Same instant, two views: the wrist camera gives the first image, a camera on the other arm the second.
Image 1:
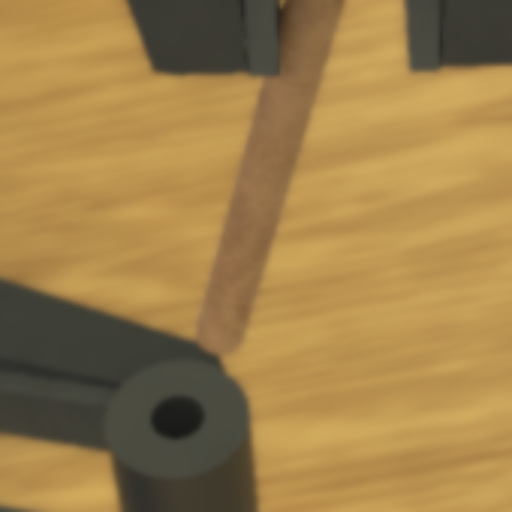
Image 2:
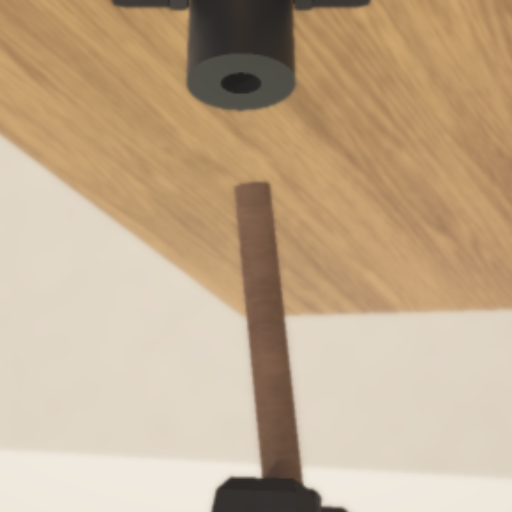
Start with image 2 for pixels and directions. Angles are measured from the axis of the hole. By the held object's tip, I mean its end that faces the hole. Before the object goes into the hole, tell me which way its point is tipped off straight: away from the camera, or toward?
Toward
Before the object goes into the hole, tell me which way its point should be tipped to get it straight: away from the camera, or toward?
Away
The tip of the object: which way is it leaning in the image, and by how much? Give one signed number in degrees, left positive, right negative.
6°
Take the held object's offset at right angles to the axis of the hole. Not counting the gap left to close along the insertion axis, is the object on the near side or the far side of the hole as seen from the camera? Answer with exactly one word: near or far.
far
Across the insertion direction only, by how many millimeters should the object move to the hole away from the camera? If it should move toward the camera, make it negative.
-4 mm
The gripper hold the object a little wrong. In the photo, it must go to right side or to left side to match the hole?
Left side
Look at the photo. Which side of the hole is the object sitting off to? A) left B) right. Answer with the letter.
B
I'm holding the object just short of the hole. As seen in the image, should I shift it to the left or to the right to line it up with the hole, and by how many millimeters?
To the left, 1 mm
